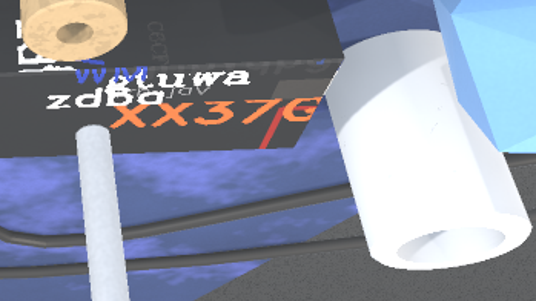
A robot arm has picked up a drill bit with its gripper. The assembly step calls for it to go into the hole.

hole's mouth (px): [74, 33]
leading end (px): [92, 131]
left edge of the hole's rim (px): [56, 35]
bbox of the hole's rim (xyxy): [56, 22, 93, 44]
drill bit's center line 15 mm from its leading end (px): [102, 220]
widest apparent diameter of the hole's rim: 37 px
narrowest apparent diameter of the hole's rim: 21 px
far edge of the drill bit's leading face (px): [92, 137]
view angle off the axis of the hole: 55°
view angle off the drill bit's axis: 62°
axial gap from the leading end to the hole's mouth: 16.8 mm
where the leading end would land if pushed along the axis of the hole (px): [82, 42]
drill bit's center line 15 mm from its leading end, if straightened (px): [102, 220]

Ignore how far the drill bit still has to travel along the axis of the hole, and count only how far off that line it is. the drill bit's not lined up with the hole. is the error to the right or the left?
to the right

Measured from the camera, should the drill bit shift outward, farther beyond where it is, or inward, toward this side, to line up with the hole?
Inward

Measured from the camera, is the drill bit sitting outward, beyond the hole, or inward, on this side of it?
Outward
